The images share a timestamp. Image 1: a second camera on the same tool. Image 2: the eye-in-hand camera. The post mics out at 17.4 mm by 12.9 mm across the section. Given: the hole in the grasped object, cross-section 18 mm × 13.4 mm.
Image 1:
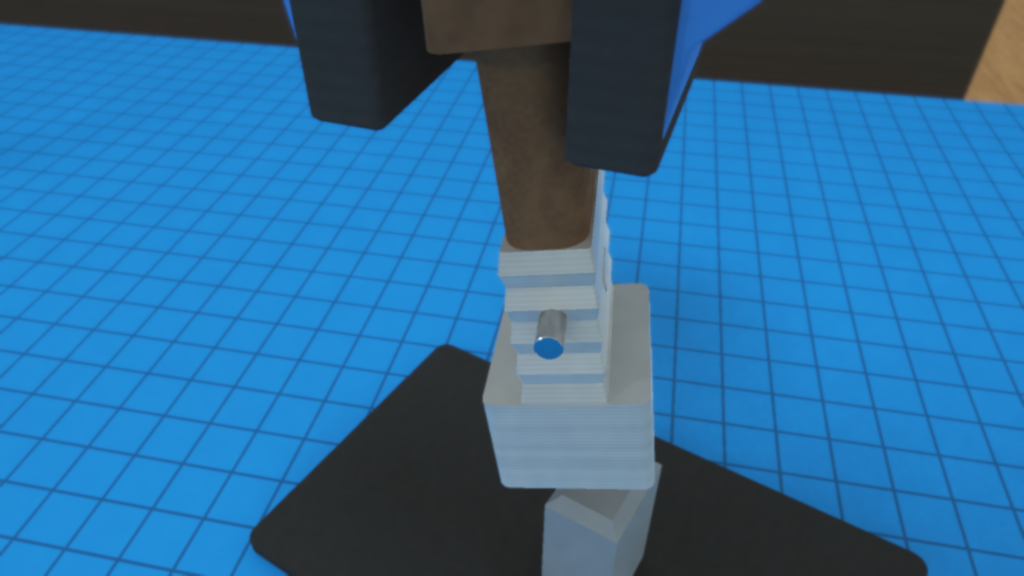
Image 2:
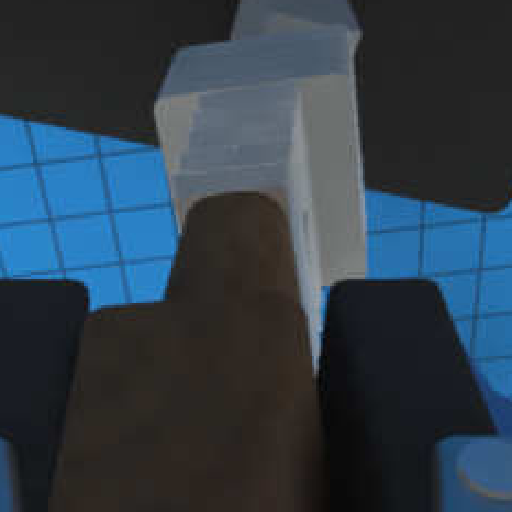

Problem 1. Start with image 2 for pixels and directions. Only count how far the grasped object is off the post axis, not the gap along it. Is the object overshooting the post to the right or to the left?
left
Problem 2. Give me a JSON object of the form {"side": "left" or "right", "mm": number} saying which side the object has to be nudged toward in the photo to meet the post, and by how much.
{"side": "right", "mm": 4.7}
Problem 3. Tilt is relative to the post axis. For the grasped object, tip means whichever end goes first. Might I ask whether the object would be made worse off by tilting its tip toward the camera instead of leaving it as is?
No
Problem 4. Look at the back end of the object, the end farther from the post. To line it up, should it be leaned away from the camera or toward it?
Away
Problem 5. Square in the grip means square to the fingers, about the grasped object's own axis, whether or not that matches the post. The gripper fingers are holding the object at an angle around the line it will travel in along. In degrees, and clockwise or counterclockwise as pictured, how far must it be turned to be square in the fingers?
11.9 degrees, clockwise
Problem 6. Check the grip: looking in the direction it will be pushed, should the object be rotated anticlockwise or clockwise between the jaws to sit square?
It should be rotated clockwise between the jaws.
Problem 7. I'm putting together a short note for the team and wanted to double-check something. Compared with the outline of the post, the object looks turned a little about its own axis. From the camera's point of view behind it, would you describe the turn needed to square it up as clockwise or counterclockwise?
Clockwise
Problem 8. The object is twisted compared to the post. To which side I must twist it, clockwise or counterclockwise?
Clockwise
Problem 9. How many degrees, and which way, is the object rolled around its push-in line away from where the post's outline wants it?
24.4° counterclockwise.
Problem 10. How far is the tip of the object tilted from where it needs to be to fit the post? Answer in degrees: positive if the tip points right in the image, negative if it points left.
+8.2°
